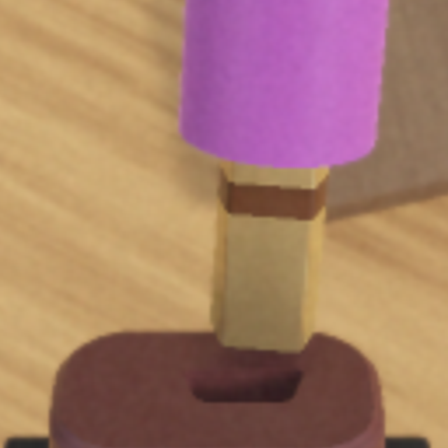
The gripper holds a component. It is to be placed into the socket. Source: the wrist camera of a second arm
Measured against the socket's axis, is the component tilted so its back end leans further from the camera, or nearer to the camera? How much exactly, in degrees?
1.5 deg further
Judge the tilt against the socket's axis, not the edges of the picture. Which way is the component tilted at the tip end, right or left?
Left
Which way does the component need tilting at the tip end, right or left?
Right
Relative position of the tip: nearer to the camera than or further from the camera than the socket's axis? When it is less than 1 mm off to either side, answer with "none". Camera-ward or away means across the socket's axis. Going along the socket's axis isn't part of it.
further
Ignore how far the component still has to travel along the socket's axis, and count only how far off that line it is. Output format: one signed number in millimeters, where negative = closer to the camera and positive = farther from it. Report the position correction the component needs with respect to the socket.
-5.1
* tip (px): (261, 338)
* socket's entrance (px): (243, 384)
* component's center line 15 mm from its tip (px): (273, 175)
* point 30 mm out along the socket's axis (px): (245, 43)
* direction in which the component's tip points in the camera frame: [-0.06, 0.95, 0.32]
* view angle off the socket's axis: 54.9 deg
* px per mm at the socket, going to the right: 12.4
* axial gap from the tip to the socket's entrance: 1.1 mm
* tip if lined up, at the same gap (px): (243, 373)
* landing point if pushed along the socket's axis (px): (261, 349)
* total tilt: 3.5 deg
